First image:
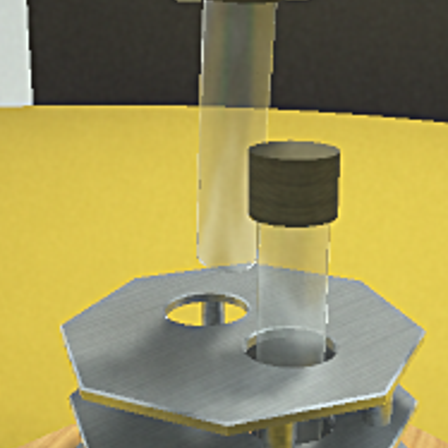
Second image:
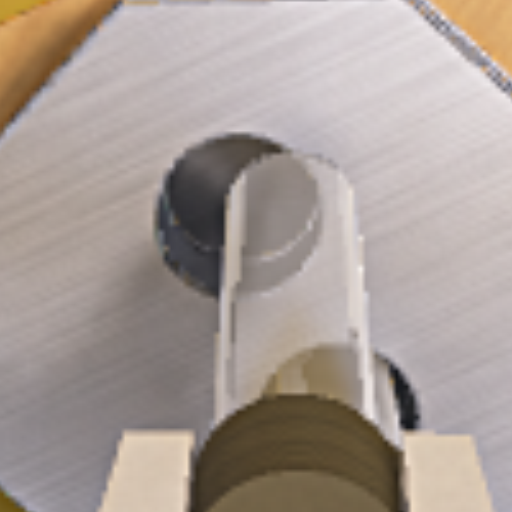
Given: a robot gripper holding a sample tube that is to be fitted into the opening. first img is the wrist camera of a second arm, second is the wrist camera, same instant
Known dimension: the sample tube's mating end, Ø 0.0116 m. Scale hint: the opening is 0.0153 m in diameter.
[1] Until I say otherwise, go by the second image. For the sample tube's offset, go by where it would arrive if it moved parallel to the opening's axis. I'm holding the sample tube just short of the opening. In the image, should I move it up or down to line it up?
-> down

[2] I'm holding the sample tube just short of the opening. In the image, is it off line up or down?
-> up

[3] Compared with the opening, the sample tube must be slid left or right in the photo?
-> Left

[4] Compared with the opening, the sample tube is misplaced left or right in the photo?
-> Right

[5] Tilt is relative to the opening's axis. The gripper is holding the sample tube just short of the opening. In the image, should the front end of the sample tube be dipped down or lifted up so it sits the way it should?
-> down

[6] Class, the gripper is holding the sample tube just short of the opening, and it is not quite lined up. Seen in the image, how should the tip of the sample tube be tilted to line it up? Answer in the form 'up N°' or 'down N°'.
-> down 10°

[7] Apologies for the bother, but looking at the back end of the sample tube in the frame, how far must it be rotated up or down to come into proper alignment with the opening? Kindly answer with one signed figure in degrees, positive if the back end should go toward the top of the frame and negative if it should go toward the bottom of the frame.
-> +10°
